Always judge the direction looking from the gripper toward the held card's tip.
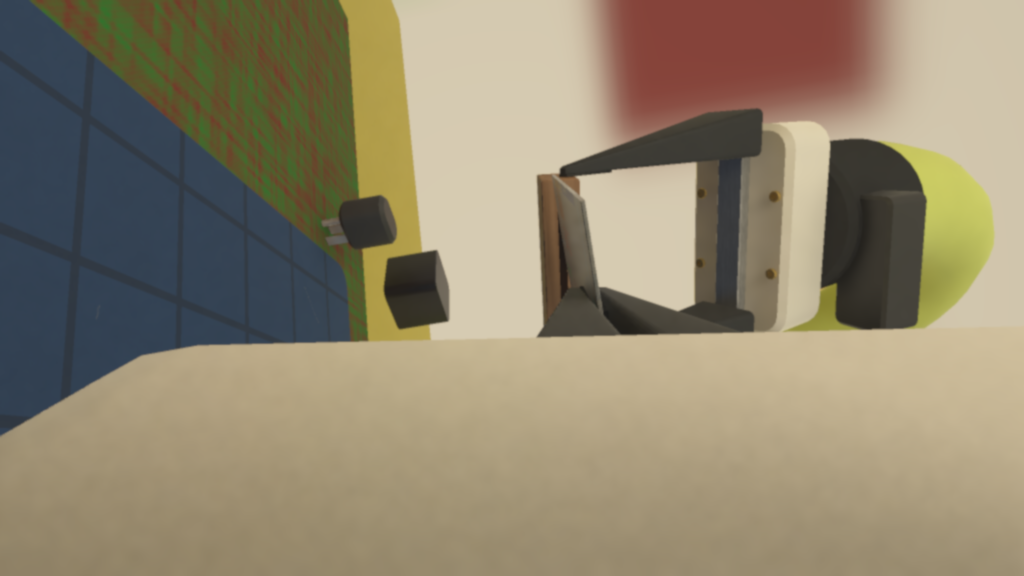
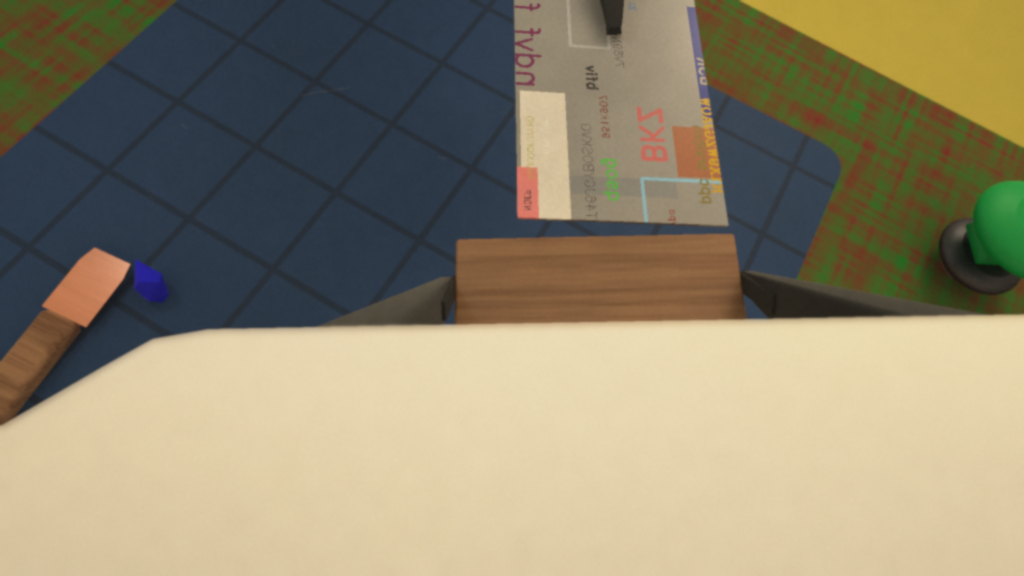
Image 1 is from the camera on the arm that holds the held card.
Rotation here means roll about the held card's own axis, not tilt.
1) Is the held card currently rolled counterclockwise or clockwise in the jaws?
Counterclockwise
